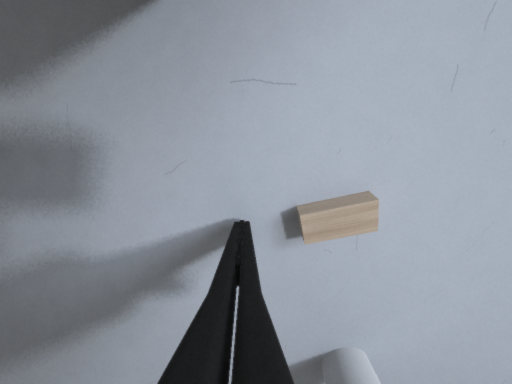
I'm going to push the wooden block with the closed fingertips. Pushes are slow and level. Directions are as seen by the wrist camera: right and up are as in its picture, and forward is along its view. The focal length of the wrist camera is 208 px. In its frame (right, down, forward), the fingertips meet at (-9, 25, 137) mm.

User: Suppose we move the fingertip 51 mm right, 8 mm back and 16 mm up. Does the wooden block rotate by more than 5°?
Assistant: Yes
